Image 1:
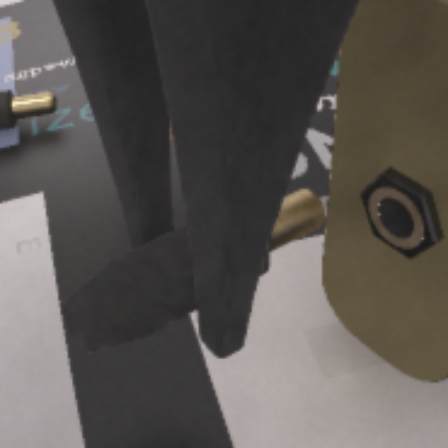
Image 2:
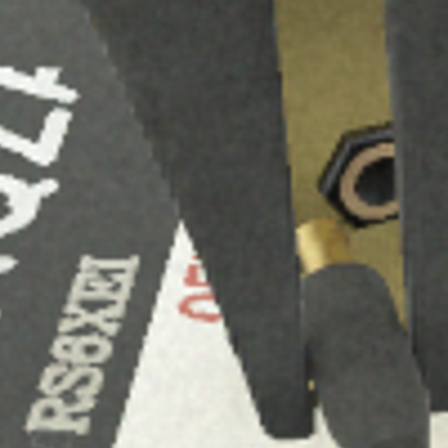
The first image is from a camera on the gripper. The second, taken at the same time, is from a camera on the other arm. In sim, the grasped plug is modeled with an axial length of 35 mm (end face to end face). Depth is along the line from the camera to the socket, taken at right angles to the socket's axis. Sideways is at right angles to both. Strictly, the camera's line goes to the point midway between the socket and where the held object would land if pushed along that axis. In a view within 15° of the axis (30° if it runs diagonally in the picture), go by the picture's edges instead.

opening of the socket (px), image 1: (395, 218)
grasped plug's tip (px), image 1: (314, 206)
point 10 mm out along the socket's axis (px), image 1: (345, 255)
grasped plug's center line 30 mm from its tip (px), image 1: (110, 308)
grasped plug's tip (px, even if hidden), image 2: (318, 236)
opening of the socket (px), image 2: (382, 181)
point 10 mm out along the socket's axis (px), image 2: (416, 238)
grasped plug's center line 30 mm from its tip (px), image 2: (383, 429)
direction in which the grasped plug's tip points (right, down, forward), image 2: [-0.24, -0.68, 0.70]
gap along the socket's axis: 5.9 mm
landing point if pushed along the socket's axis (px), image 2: (299, 202)
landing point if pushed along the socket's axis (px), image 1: (344, 186)

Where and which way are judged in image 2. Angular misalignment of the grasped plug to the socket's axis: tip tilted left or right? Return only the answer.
right

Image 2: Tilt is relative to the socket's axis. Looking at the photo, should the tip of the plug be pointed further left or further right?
It should be pointed further left.

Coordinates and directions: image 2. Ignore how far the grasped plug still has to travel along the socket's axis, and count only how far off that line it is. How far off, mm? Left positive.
8.3 mm

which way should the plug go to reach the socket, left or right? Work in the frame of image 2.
right

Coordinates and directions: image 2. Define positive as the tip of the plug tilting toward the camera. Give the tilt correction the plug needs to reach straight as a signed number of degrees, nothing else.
4

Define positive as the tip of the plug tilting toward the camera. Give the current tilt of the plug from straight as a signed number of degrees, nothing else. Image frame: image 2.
-4
